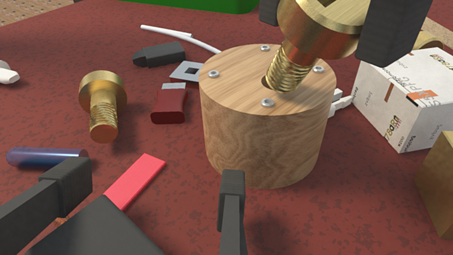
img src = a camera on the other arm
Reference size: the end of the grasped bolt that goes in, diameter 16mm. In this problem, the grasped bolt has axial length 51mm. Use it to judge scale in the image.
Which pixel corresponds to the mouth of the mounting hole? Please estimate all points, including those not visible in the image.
[278, 81]
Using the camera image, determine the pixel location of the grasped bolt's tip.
[281, 79]
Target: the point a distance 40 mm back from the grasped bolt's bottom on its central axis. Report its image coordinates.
[323, 15]
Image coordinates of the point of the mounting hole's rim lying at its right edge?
[295, 82]
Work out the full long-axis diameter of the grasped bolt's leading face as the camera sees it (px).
32 px
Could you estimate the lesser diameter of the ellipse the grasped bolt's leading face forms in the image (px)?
26 px
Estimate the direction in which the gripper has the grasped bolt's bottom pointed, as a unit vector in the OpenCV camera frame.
[-0.18, 0.38, 0.91]
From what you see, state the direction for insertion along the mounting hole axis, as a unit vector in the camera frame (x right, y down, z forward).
[0.03, 0.76, 0.65]
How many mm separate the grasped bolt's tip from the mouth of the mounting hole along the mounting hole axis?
6.1 mm
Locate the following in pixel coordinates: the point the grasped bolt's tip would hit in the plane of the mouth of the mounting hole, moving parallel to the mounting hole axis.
[280, 90]
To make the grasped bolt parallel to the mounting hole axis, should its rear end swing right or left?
left
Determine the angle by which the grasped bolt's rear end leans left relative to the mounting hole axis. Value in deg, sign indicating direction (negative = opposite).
-16.4
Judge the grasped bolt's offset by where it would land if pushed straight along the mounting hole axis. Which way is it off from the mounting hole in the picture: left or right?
Right
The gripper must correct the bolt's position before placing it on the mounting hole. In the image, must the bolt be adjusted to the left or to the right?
To the left
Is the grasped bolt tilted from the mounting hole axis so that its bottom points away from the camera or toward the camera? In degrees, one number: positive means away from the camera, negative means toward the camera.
24.4
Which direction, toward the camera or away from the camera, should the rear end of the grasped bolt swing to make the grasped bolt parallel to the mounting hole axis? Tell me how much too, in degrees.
away, 24.4 deg
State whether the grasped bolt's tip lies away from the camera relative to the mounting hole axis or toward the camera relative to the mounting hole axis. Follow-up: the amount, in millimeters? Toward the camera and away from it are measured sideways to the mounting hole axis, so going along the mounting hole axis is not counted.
toward, 8.2 mm
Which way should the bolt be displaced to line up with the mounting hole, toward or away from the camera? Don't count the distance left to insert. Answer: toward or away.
away
